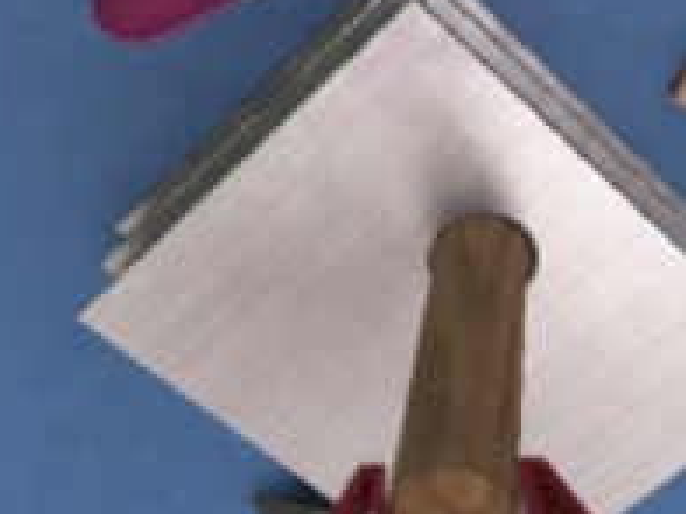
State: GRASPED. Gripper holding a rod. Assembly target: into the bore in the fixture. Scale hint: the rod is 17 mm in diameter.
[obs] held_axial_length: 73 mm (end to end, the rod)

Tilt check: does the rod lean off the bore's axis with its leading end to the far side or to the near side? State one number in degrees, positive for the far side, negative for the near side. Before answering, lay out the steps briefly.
Leading end at [482, 253]
50 mm back along its center line: [462, 418]
If it were straight, that would be at [501, 437]
The difference has a component of 20.2 px to the near side
At about 5.4 px/mm, that's 20.2 / 5.4 = 3.7 mm
Its tail end leans asin(3.7 / 50) = 4° that way, so its leading end points to the far side
So: 4
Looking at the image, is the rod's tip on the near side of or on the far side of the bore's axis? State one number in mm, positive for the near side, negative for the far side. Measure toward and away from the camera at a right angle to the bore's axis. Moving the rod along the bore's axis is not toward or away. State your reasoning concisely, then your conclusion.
Leading end at [482, 253], bore at [483, 260]
Gap along the axis ≈ 5.1 mm
Pushed straight in, it lands at [480, 239]
Its miss has a component of 21.5 px to the near side
Scale that way ≈ 4.5 px/mm
Offset = 21.5 / 4.5 = 4.8 mm
So: 4.8
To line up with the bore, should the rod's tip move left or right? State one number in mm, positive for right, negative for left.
0.1
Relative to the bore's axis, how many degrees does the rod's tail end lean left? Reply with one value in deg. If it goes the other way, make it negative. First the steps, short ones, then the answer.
Leading end at [482, 253]
50 mm back along its center line: [462, 418]
If it were straight, that would be at [501, 437]
The difference has a component of 36.2 px left
At about 6.89 px/mm, that's 36.2 / 6.89 = 5.3 mm
Its tail end leans asin(5.3 / 50) = 6° that way, so its leading end points right
So: 6
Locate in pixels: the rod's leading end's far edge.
[485, 287]
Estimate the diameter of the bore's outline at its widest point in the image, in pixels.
112 px
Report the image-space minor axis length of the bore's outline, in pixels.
95 px
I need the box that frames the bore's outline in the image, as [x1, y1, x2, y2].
[427, 212, 539, 307]
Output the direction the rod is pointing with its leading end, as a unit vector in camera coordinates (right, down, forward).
[0.07, -0.38, 0.92]
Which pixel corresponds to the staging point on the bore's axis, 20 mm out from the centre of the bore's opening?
[489, 322]
